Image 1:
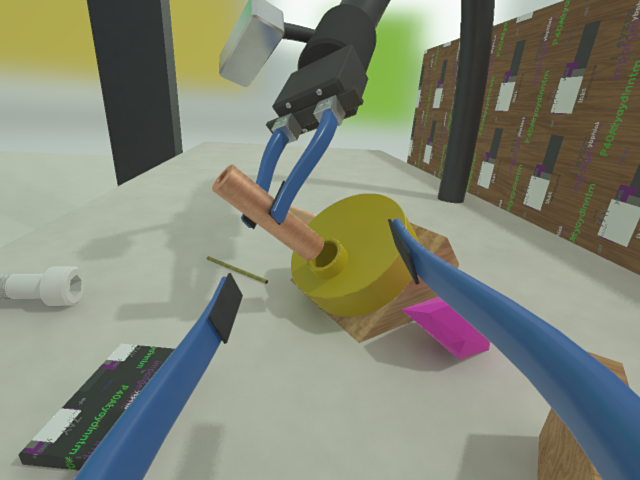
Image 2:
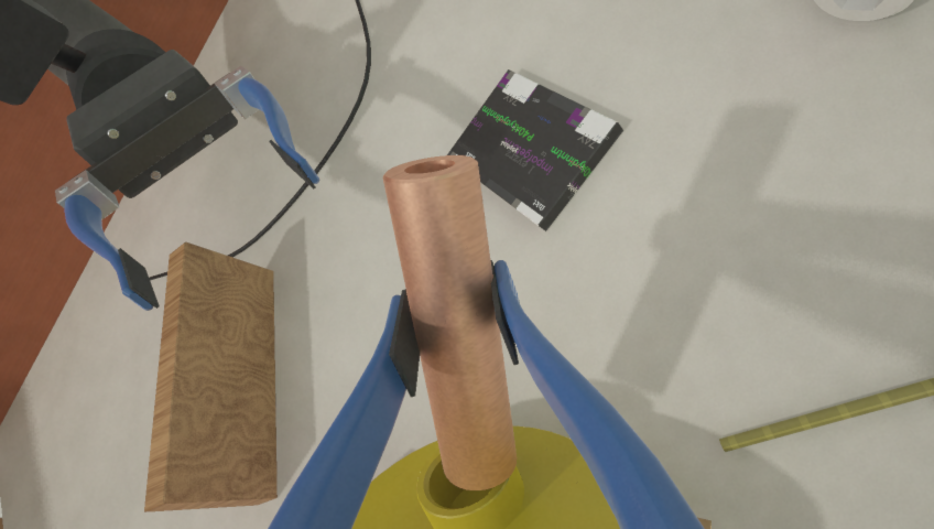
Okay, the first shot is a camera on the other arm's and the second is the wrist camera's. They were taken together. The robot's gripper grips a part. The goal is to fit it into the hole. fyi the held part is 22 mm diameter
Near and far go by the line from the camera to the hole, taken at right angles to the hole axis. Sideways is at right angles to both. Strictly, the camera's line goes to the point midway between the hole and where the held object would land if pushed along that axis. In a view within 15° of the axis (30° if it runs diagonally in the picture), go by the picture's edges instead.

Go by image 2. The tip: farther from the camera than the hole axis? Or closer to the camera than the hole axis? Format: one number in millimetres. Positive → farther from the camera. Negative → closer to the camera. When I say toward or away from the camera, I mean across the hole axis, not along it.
-4.4
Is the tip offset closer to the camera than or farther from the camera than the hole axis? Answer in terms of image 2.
closer
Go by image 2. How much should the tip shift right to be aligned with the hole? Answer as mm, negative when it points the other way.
-5.9
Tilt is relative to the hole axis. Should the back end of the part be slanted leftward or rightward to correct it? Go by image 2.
It should be slanted leftward.
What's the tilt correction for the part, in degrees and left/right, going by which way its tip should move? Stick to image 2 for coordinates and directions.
12° right
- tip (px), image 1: (313, 248)
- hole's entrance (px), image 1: (323, 254)
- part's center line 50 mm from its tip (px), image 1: (266, 211)
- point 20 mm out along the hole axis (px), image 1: (309, 238)
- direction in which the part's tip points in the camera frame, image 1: [0.67, 0.54, 0.51]
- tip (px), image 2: (479, 460)
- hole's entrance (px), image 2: (463, 471)
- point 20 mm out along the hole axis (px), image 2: (439, 423)
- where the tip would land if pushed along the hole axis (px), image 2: (485, 471)
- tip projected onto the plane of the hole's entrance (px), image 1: (316, 252)
